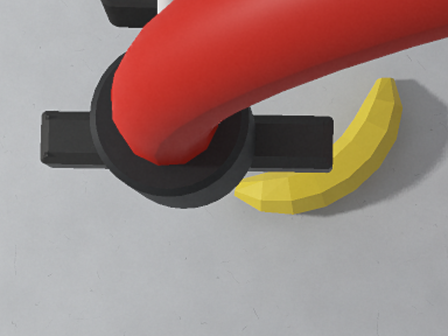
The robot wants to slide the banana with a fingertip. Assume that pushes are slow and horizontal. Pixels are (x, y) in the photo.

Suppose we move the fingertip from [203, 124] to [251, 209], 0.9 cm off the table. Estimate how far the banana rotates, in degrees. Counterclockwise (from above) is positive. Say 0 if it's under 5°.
17

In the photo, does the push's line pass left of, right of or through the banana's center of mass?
Left of it

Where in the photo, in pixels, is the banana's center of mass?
[333, 161]

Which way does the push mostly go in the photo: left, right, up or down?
down
